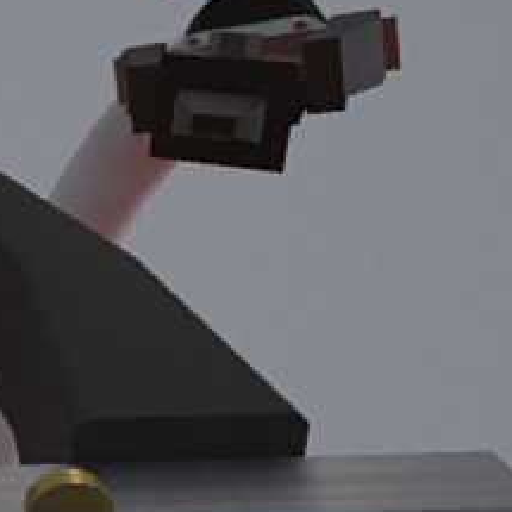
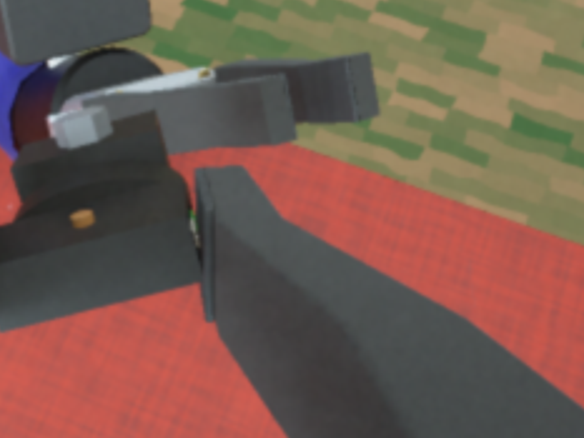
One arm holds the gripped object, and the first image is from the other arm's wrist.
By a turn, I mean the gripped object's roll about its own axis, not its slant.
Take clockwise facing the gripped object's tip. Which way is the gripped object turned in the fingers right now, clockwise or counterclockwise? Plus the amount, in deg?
13.3° clockwise

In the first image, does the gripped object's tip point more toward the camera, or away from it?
Toward

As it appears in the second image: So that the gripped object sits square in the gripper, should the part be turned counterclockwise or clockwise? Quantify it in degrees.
13.3° clockwise
